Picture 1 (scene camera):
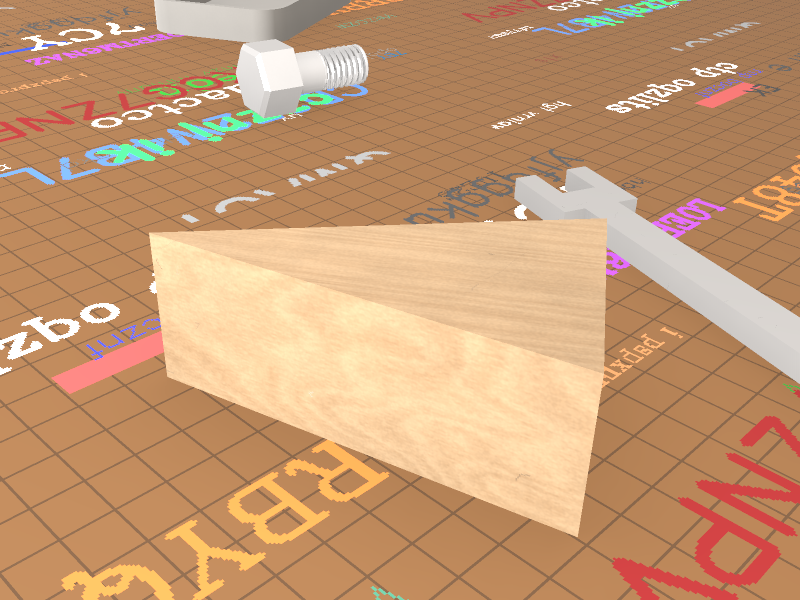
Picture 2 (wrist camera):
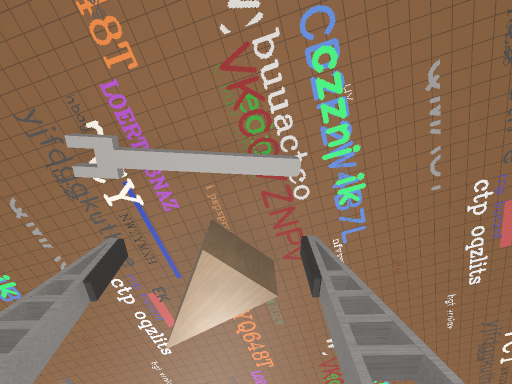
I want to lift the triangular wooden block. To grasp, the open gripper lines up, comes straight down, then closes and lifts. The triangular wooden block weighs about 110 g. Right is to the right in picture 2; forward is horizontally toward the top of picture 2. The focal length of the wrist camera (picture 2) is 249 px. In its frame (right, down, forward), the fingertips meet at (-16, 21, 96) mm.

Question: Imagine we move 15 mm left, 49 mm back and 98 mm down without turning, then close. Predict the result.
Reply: The fingers miss it, and close on air.

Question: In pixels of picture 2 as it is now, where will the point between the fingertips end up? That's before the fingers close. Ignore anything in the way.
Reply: (215, 222)

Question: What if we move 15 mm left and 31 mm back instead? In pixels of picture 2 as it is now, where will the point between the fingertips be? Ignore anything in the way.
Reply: (183, 304)

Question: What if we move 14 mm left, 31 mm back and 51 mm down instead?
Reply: (205, 238)

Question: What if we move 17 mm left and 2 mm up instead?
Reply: (168, 248)

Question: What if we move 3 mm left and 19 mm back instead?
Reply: (209, 283)
